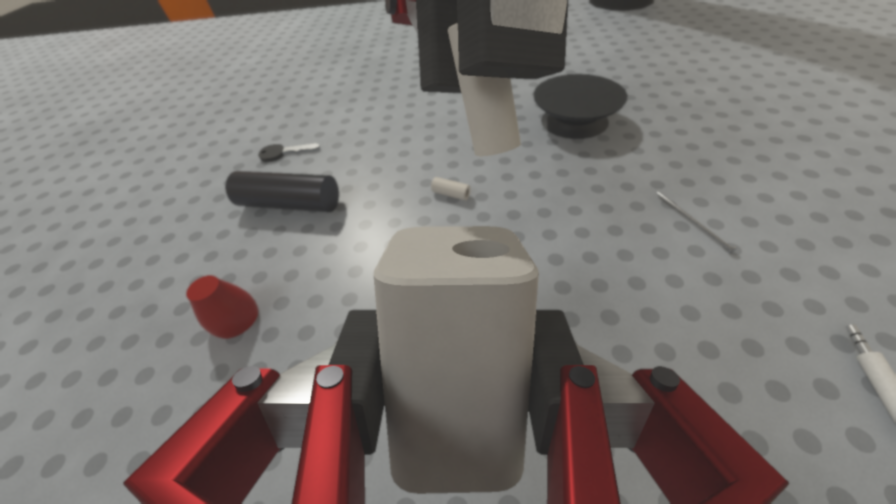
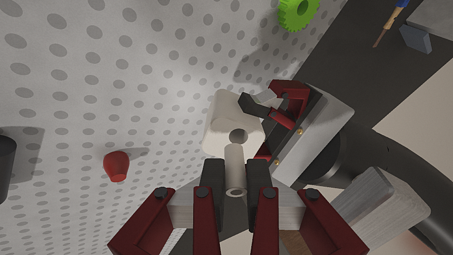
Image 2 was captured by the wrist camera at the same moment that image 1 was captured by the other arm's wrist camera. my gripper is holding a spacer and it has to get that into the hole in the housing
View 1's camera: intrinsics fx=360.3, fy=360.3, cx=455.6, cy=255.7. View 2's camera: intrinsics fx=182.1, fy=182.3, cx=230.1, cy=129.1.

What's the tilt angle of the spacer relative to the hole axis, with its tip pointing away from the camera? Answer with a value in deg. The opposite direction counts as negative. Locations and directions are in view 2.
-15

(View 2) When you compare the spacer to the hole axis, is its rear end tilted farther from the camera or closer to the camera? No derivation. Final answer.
farther

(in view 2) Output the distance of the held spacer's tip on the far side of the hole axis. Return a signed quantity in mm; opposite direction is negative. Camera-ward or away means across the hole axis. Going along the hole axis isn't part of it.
-6.3

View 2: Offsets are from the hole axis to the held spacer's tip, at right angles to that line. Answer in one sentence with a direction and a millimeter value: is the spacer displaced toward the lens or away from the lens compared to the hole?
It is displaced 6.3 mm toward the lens.
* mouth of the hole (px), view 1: (480, 248)
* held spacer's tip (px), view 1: (497, 149)
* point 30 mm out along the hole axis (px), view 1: (483, 98)
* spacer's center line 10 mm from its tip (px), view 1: (488, 99)
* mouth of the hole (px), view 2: (238, 136)
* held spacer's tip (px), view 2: (233, 149)
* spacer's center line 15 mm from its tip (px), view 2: (235, 174)
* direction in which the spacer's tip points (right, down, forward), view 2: [-0.04, -0.73, 0.69]
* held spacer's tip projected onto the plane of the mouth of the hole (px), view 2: (232, 129)
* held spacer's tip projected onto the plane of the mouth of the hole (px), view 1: (494, 240)

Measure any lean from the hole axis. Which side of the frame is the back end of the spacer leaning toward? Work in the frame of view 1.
Left

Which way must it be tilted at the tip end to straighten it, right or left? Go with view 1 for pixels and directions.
left
